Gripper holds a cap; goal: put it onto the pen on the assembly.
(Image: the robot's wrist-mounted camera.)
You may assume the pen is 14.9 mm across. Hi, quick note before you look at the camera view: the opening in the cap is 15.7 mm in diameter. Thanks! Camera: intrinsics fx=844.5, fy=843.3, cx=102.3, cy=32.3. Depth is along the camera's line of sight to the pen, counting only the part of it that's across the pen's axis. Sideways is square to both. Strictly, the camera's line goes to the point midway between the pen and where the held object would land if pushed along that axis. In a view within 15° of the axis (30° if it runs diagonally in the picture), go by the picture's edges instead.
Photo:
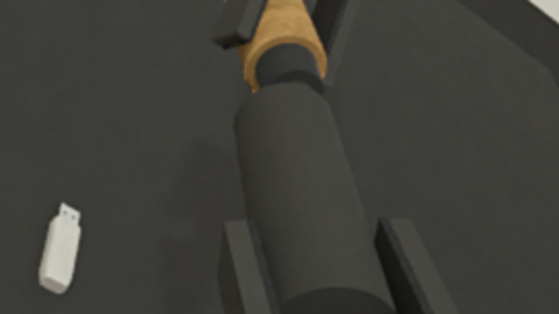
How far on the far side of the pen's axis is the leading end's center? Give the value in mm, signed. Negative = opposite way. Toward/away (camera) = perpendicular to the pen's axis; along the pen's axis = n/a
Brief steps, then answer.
Leading end at (282,123), pen at (300,113)
Gap along the axis ≈ 17.0 mm
Pushed straight on, it lands at (268,76)
Its miss has a component of 44.6 px to the near side
Scale that way ≈ 3.75 px/mm
Offset = 44.6 / 3.75 = 11.9 mm
Answer: -11.9
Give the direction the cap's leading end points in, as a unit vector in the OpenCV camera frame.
[0.05, -0.50, 0.87]
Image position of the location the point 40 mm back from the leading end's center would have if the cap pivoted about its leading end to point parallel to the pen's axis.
(329,274)
